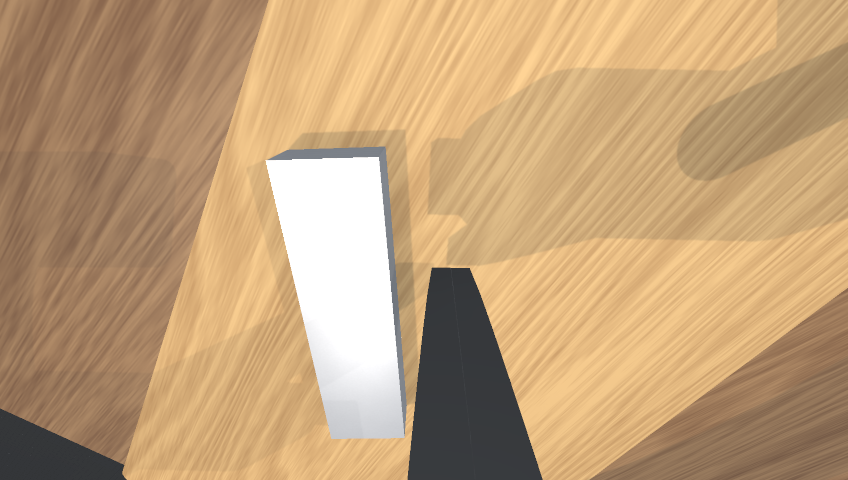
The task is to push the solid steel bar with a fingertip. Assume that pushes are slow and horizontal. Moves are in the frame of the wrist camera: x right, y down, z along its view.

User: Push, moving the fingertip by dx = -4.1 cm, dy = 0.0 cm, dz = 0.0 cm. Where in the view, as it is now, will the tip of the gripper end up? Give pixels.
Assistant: (344, 277)

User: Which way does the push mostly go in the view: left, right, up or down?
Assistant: left

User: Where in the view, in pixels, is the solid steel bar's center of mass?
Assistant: (354, 314)

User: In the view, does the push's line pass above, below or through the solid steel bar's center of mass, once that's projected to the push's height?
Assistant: Above it

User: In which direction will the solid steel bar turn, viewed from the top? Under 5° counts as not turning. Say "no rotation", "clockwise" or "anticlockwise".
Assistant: anticlockwise

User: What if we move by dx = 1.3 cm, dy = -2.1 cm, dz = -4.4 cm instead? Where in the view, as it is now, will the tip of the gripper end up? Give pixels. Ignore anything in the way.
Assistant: (511, 215)
